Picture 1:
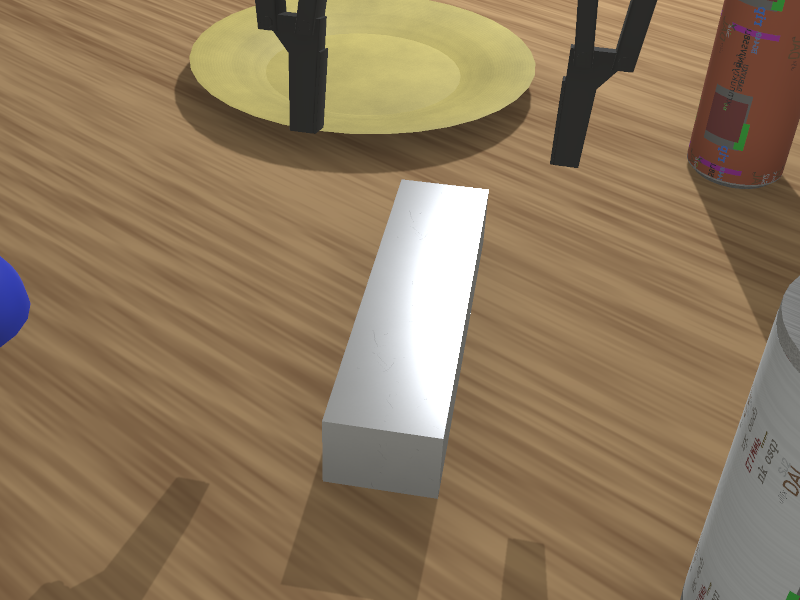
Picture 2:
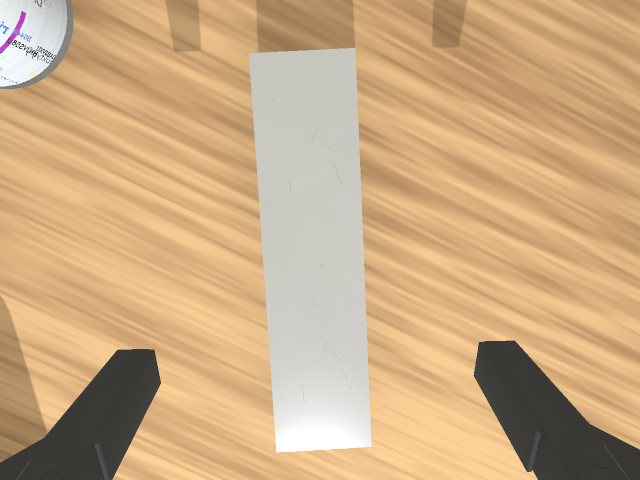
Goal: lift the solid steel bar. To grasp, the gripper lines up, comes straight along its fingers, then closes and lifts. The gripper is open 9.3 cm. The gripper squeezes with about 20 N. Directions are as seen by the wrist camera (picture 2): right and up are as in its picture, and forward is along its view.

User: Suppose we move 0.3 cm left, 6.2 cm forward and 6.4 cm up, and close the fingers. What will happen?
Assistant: It swings in the fingers, since they grip too far from its center of mass.

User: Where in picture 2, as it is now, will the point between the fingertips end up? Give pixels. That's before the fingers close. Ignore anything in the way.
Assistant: [312, 176]

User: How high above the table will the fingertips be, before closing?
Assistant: 1.6 cm

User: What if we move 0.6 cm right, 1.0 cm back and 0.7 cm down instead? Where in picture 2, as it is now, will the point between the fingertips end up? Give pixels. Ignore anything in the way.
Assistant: [340, 400]

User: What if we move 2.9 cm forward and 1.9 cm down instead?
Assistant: [318, 390]

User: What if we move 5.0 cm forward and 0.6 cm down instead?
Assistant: [318, 339]
